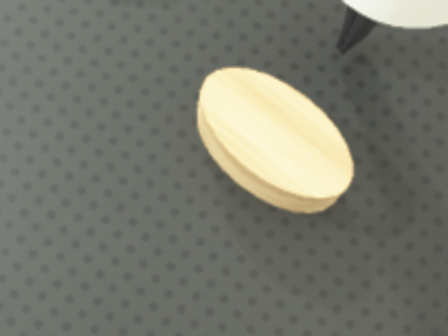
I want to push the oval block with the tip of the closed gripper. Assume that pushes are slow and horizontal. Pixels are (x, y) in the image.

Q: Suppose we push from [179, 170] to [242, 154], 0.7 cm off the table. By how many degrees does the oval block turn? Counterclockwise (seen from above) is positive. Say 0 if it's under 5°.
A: 0
